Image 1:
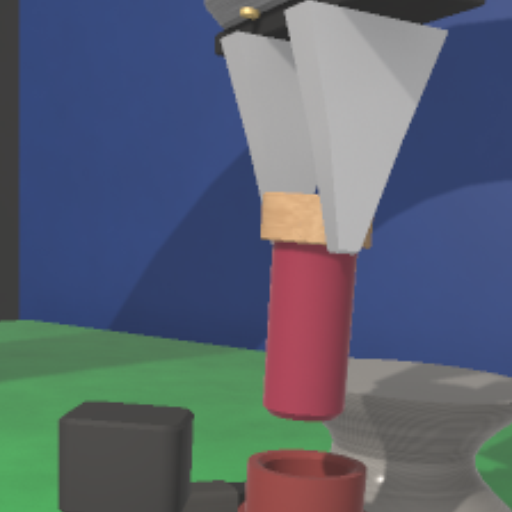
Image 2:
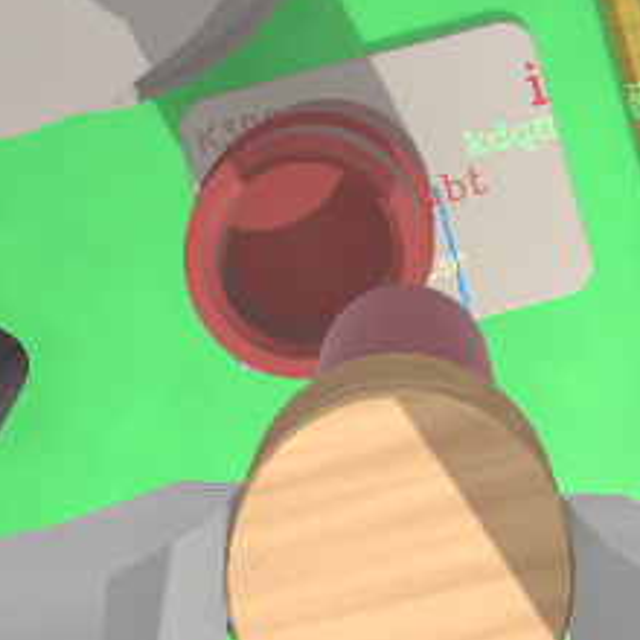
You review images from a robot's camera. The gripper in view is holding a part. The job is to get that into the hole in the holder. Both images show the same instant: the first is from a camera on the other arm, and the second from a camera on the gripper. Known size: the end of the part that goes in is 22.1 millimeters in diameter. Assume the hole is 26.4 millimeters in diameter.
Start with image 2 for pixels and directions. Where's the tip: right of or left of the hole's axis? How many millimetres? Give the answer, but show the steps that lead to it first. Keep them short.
Tip at [405, 366], hole at [303, 255]
Gap along the axis ≈ 18.3 mm
Pushed straight in, it lands at [406, 329]
Its miss has a component of 103.2 px right
Scale that way ≈ 6.83 px/mm
Offset = 103.2 / 6.83 = 15.1 mm
So: 15.1 mm right

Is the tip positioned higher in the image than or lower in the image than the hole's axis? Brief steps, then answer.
Tip at [405, 366], hole at [303, 255]
Gap along the axis ≈ 18.3 mm
Pushed straight in, it lands at [406, 329]
Its miss has a component of 74.6 px down in the image
Scale that way ≈ 7.01 px/mm
Offset = 74.6 / 7.01 = 10.6 mm
So: lower

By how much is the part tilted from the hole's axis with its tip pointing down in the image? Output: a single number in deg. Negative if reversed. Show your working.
Tip at [405, 366]
50 mm back along its center line: [400, 536]
If it were straight, that would be at [400, 536]
The difference has a component of 0.0 px down in the image
At about 12.02 px/mm, that's 0.0 / 12.02 = 0.0 mm
Its rear end leans asin(0.0 / 50) = 0° that way
So: 0

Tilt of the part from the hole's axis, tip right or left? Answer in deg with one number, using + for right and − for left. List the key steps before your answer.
Tip at [405, 366]
50 mm back along its center line: [400, 536]
If it were straight, that would be at [400, 536]
The difference has a component of 0.0 px right
At about 11.51 px/mm, that's 0.0 / 11.51 = 0.0 mm
Its rear end leans asin(0.0 / 50) = 0° that way
So: 0
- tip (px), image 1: [303, 414]
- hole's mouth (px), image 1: [307, 463]
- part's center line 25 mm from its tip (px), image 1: [309, 321]
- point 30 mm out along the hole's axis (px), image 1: [315, 363]
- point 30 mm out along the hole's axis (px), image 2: [279, 304]
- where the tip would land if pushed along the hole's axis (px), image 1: [298, 479]
